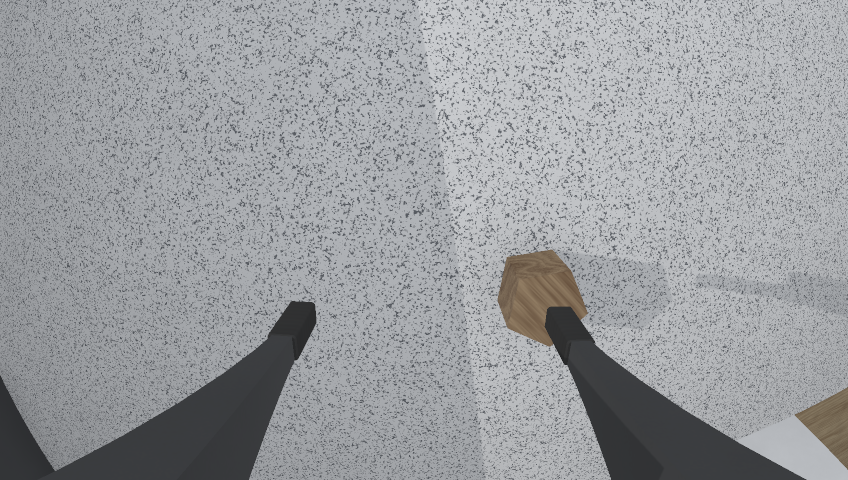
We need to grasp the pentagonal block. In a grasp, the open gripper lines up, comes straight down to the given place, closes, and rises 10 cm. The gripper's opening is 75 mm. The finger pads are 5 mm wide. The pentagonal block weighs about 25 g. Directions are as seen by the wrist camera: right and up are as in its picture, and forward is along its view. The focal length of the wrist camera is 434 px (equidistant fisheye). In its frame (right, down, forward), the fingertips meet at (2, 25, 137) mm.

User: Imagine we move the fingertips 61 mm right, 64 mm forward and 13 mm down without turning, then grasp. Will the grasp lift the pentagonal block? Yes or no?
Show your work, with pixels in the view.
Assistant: Open fingertips: (478, 318) and (623, 316)
Their height above the table: 42 mm
Way in: clear.
Between the pads: nothing. They close 7 mm short of it.
Answer: No

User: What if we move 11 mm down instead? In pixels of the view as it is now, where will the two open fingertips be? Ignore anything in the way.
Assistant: (317, 346) and (544, 350)

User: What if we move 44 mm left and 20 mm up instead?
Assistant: (196, 252) and (410, 258)
